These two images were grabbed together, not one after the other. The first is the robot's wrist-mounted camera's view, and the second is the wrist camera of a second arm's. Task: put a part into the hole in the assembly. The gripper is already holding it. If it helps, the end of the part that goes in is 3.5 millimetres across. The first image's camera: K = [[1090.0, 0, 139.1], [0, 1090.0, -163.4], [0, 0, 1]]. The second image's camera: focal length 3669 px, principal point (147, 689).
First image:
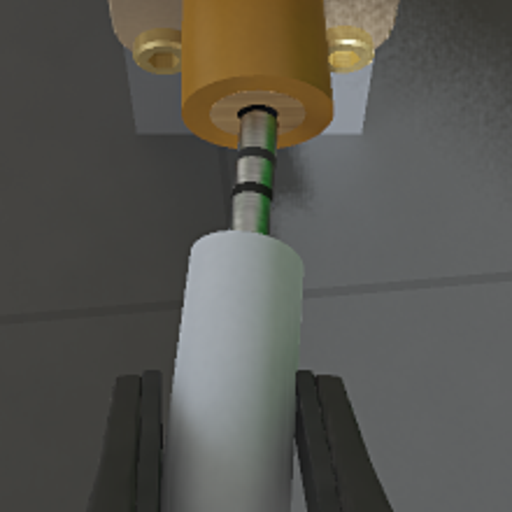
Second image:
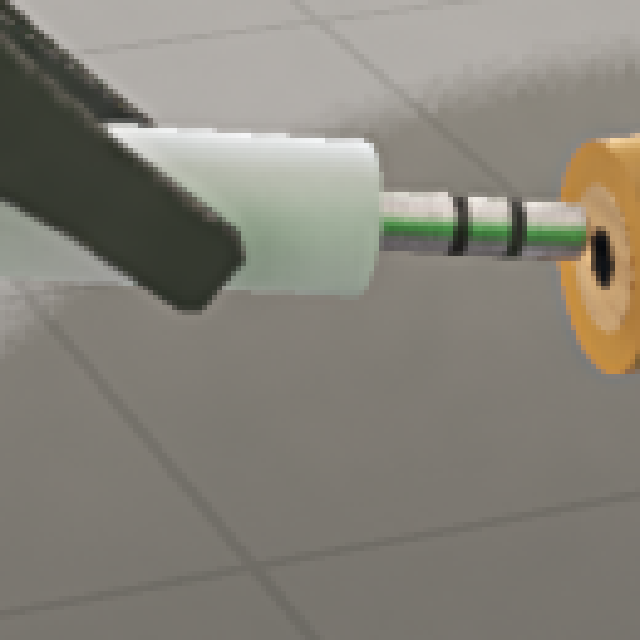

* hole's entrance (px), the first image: (257, 114)
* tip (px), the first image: (260, 118)
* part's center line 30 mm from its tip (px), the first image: (226, 472)
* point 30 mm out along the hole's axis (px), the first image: (273, 476)
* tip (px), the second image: (583, 233)
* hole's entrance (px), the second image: (602, 258)
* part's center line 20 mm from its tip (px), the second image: (262, 213)
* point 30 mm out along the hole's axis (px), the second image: (129, 313)
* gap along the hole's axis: 1 mm
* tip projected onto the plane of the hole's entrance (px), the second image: (606, 230)
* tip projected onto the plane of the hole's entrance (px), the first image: (259, 104)
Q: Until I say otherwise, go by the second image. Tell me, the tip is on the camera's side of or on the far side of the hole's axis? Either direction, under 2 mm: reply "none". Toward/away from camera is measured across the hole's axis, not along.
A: none
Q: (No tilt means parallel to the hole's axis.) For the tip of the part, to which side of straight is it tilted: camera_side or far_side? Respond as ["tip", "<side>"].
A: ["tip", "camera_side"]
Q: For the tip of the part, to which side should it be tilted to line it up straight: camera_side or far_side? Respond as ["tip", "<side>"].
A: ["tip", "far_side"]
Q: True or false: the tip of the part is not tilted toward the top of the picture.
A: True
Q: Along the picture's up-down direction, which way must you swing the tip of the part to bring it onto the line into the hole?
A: Upward
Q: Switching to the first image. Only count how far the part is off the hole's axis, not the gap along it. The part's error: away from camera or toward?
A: Toward the camera.
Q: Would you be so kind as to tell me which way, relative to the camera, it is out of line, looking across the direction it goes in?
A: Toward the camera
